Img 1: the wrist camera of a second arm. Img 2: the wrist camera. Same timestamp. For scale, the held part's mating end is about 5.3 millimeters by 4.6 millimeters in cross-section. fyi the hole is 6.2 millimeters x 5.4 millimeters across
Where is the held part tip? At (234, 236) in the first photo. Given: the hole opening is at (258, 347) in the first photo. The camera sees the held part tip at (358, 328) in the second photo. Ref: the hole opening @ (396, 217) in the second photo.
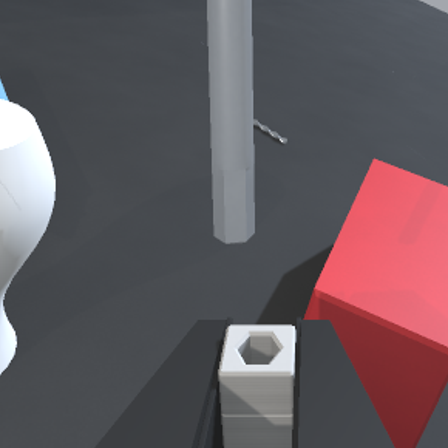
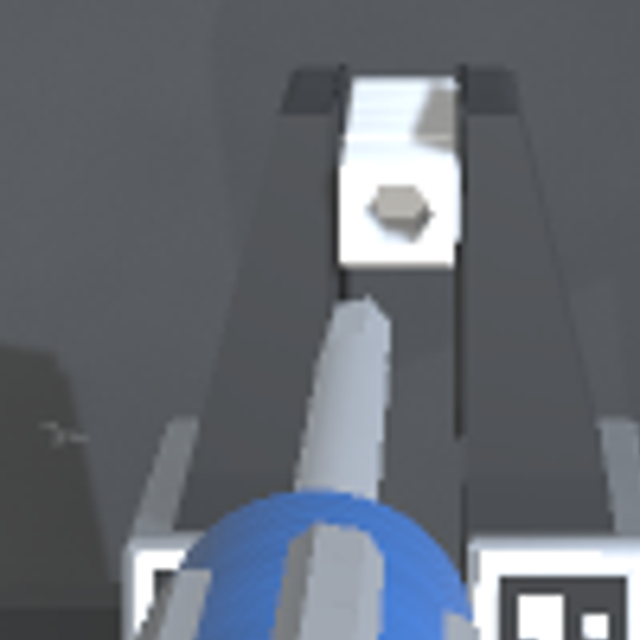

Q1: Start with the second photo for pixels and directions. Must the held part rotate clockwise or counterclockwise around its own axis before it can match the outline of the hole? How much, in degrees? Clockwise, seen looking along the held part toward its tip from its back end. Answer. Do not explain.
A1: clockwise, 12°
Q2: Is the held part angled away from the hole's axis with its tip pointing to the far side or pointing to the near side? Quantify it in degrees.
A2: far side, 8°
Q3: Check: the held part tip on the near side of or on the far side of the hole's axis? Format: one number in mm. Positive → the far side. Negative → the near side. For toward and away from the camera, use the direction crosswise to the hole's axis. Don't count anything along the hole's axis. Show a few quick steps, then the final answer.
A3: The second photo: tip at (358, 328), hole at (396, 217)
The first photo: tip at (234, 236), hole at (258, 347)
Let g be the gap along the axis, d the offset away from the second photo's camera, and s the offset to the right in the second photo
s ≈ -2.3 mm
In the second photo it looks 8.9 mm out along the axis: 0.38 g + 0.93 d + 0.01 s = 8.9
In the first photo it looks 13.3 mm out along the axis: 0.72 g - 0.68 d - 0.14 s = 13.3
Solving: g = 19.5 mm, d = 1.6 mm
Final answer: 1.6
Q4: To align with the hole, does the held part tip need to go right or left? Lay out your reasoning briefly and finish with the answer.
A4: Tip at (358, 328), hole at (396, 217)
Gap along the axis ≈ 19.7 mm
Pushed straight in, it lands at (369, 232)
Its miss has a component of 25.9 px left
Scale that way ≈ 11.34 px/mm
Offset = 25.9 / 11.34 = 2.3 mm
Final answer: right
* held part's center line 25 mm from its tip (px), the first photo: (230, 45)
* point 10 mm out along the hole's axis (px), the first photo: (256, 290)
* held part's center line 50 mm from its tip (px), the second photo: (323, 585)
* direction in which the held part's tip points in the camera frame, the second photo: [-0.03, -0.06, 1.00]
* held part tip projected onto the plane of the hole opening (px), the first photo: (240, 354)
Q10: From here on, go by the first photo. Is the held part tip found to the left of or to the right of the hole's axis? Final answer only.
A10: left
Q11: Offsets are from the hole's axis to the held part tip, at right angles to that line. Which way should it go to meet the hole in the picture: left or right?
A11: Right
